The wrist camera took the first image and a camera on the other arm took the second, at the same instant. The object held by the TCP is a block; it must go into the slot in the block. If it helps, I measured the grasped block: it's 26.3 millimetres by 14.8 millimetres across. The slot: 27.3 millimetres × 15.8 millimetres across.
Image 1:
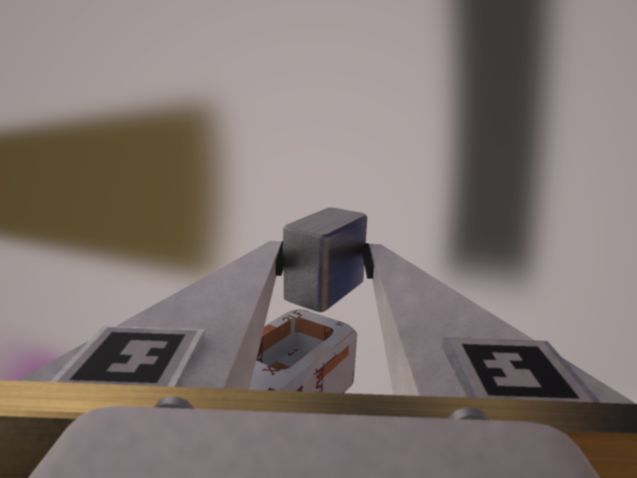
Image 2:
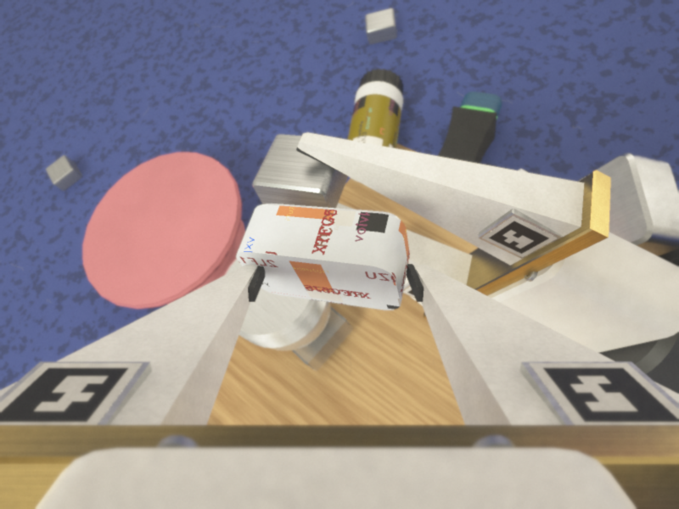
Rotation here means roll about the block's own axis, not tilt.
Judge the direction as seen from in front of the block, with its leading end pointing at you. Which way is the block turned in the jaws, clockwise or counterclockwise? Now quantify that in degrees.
31.0° counterclockwise
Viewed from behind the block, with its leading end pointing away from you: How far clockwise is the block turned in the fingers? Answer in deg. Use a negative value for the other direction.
31.0
